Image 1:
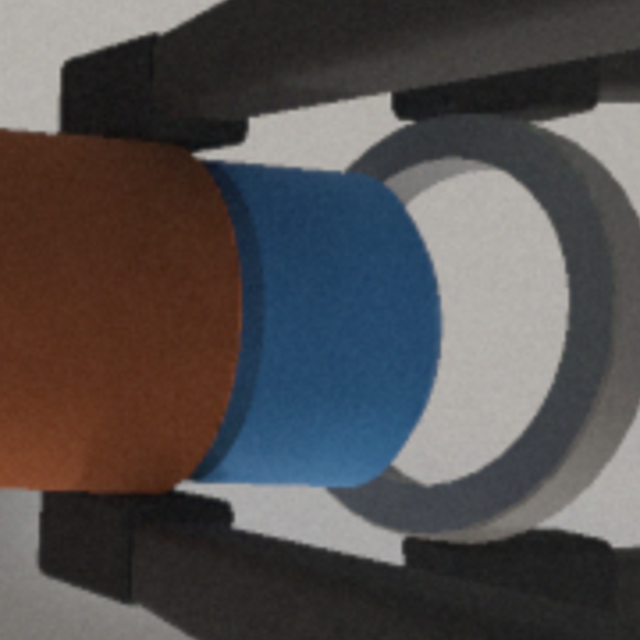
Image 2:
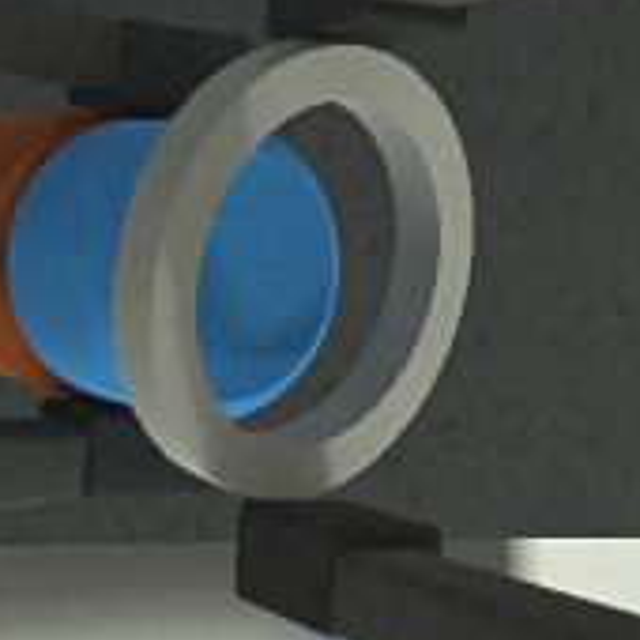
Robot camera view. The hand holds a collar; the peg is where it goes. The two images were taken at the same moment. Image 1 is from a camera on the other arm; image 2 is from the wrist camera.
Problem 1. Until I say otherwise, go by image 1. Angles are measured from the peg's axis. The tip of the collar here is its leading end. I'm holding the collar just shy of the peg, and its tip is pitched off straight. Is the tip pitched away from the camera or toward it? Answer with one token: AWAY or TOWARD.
TOWARD
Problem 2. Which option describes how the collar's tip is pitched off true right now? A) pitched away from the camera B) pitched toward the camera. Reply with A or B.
B
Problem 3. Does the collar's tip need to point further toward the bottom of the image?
Yes
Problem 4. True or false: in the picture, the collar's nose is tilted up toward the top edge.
True
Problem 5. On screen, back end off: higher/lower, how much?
Lower, 7°
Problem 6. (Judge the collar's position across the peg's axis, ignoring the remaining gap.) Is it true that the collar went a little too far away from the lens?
Yes
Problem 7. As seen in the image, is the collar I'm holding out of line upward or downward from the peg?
upward
